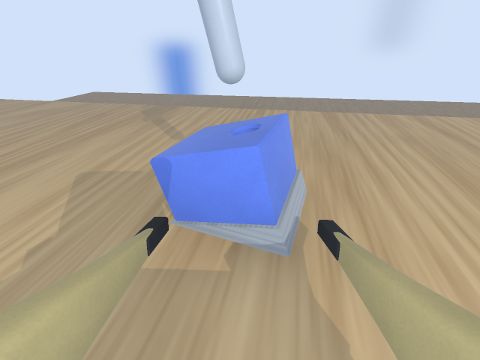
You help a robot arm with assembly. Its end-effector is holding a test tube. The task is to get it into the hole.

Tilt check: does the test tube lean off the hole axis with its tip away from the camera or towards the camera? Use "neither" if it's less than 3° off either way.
neither

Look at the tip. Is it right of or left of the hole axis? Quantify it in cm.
0.00 cm

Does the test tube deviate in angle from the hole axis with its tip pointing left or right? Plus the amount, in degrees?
0°

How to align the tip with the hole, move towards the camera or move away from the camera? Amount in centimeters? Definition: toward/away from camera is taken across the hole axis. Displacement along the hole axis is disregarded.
Can't tell exactly from this view: somewhere between 0.20 cm towards and 0.90 cm away. A closer look or another angle would help.

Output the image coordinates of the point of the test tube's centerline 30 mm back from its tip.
(217,12)

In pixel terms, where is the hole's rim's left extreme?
(231,132)

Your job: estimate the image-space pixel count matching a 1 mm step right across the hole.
1.9

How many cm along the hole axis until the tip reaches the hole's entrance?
2.35 cm

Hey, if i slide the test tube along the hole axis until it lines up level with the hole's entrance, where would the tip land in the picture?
(245,129)
